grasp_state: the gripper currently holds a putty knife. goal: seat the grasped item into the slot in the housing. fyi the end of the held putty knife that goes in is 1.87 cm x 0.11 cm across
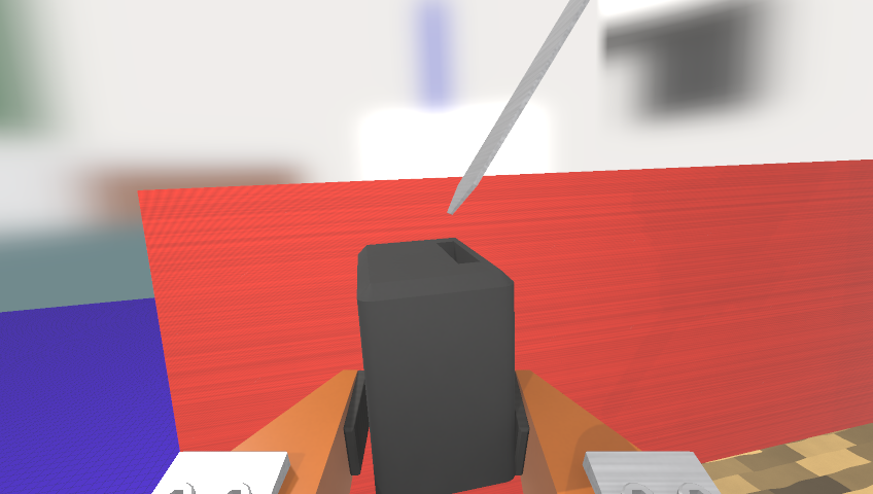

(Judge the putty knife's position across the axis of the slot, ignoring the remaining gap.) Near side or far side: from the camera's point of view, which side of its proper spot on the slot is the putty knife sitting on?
Far side

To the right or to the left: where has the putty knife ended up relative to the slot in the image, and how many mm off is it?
To the left, 1.1 mm

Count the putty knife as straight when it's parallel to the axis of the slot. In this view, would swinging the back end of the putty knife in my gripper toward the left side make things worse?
No

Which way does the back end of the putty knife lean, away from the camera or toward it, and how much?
Away from the camera, 9.9 degrees.

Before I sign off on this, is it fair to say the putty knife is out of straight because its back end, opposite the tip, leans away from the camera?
Yes
